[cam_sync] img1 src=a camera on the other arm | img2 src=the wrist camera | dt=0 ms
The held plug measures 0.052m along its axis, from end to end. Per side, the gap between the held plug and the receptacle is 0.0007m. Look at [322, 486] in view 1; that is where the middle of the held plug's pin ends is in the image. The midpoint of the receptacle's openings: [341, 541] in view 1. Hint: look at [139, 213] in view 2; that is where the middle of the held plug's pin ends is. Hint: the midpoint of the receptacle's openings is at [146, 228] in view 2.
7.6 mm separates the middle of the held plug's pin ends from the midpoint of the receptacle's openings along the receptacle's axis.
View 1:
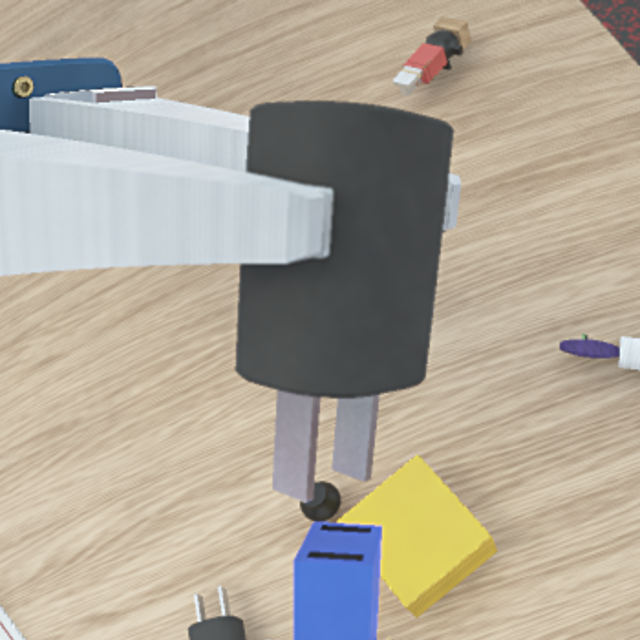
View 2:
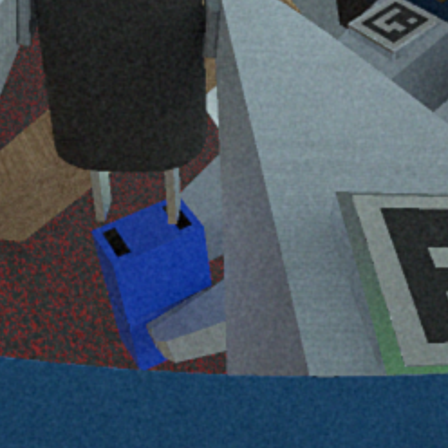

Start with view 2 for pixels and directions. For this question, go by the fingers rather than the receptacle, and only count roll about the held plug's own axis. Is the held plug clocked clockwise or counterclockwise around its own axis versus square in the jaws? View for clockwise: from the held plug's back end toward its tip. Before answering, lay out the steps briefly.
Across its tip, its midline runs from [100, 211] to [178, 214]
Square in the fingers, that would run from [99, 214] to [179, 212]
So it's rolled about 5° clockwise
So: clockwise
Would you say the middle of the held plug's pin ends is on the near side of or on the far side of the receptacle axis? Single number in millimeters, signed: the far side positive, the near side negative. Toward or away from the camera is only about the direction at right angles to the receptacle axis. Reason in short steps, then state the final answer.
View 2: tip at [139, 213], receptacle at [146, 228]
View 1: tip at [322, 486], receptacle at [341, 541]
Let g be the gap along the axis, d the offset away from view 2's camera, and s the offset to the right in view 2
s ≈ -0.8 mm
In view 2 it looks 3.0 mm out along the axis: 0.71 g + 0.7 d = 3.0
In view 1 it looks 7.9 mm out along the axis: 0.95 g - 0.12 d - 0.28 s = 7.9
Solving: g = 7.6 mm, d = -3.5 mm
So: -3.5
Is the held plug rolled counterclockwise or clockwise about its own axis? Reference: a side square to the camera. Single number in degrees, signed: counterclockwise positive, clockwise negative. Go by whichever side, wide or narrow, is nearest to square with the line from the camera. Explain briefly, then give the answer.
Across its tip, its midline runs from [100, 211] to [178, 214]
Square to the camera, that would run from [99, 216] to [178, 209]
So it's rolled about 12° clockwise
So: -12
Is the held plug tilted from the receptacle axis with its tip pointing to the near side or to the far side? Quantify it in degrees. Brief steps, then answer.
If it were straight, the held plug would be seen about 47° from end-on
It's seen about 52° from end-on
Its back end leans 52 - 47 = 5° to the far side, so its tip points to the near side
So: near side, 5°
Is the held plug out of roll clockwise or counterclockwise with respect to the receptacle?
clockwise
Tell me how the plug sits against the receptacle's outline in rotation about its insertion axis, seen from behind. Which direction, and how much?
Clockwise, 33 degrees
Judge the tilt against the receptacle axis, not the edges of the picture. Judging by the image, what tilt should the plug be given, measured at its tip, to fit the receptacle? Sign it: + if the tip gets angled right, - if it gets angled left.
5°
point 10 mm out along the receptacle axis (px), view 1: [343, 473]
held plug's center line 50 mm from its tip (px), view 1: [352, 127]
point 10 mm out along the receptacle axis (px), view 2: [139, 190]
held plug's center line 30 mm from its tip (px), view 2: [125, 64]
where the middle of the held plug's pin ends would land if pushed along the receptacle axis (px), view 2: [145, 242]
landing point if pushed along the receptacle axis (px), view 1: [321, 536]
